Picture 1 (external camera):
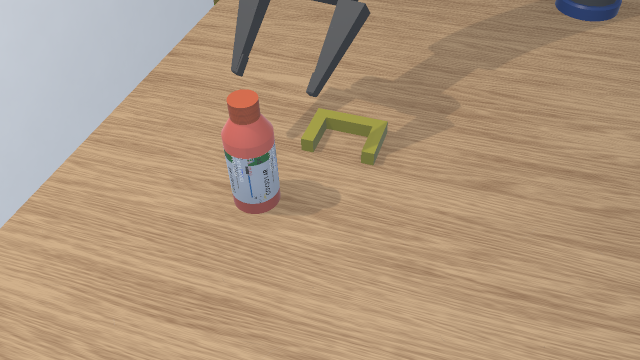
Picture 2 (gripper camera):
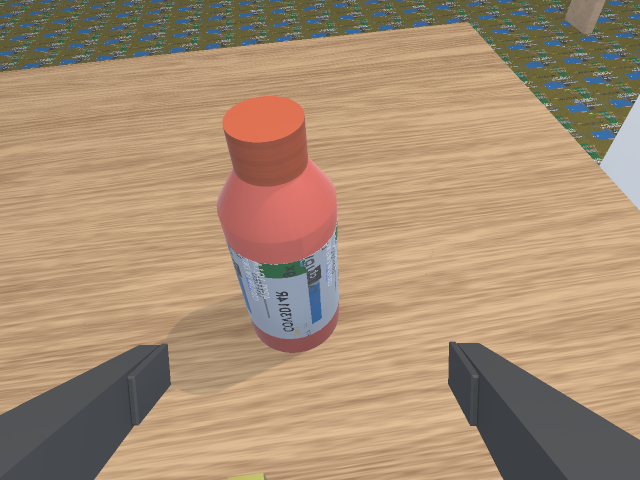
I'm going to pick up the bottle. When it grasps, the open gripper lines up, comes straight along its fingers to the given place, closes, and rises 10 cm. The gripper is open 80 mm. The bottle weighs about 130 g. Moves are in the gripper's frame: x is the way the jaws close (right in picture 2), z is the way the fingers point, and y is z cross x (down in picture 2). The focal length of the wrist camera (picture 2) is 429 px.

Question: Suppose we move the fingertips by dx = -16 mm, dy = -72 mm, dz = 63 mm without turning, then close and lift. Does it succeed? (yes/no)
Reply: yes

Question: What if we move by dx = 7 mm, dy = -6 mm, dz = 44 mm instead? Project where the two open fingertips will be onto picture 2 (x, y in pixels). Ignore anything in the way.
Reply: (229, 299) and (436, 297)
